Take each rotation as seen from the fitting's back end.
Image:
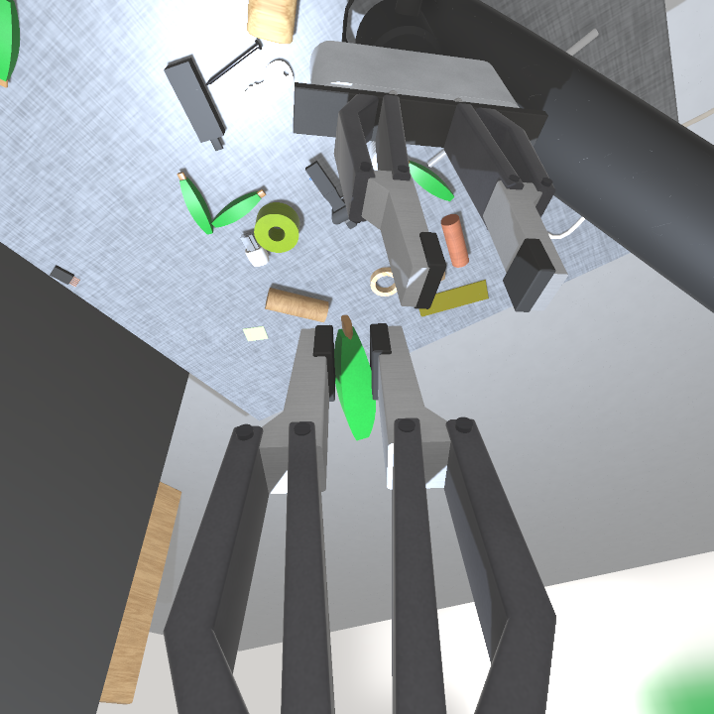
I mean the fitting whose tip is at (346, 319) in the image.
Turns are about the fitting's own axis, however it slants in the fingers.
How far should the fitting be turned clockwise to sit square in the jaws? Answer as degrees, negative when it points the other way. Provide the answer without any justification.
-15
